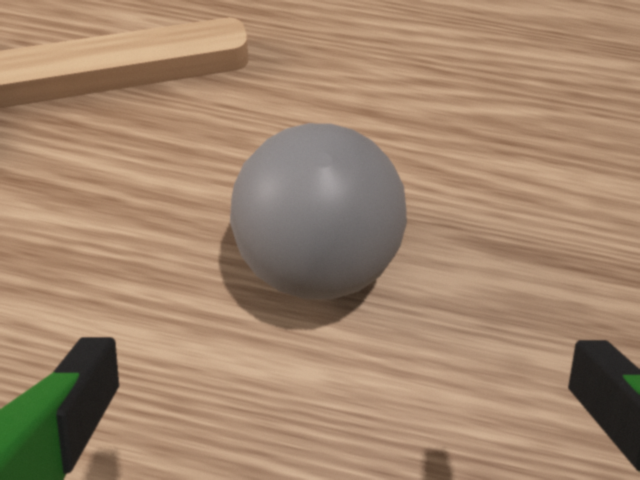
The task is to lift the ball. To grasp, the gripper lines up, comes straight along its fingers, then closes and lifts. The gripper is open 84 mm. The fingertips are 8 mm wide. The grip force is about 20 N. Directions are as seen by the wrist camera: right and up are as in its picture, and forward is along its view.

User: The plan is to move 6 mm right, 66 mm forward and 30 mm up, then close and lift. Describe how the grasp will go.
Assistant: It's held firmly, and lifts cleanly.
